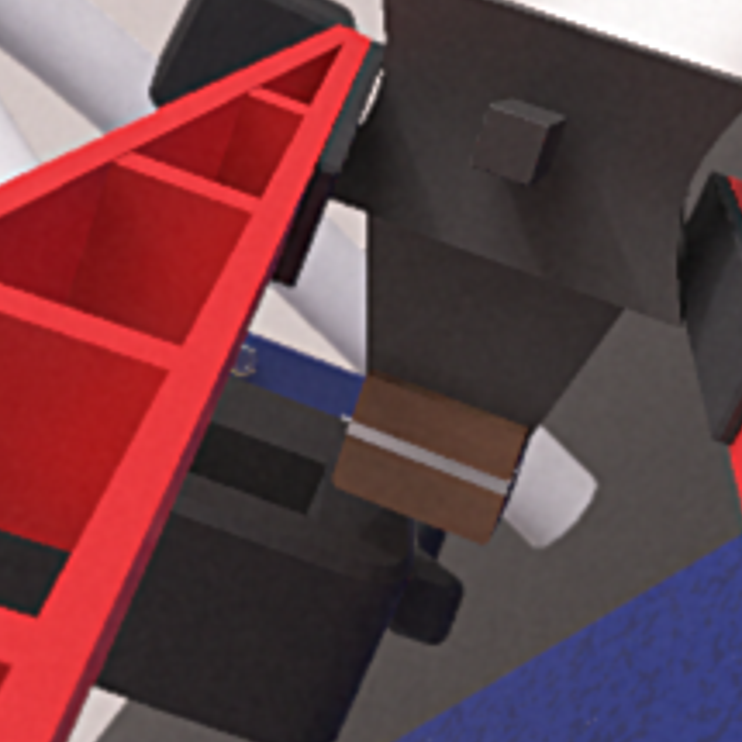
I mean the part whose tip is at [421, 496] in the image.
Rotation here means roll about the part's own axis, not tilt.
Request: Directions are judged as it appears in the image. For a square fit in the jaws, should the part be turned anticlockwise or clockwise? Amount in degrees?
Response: 15° anticlockwise
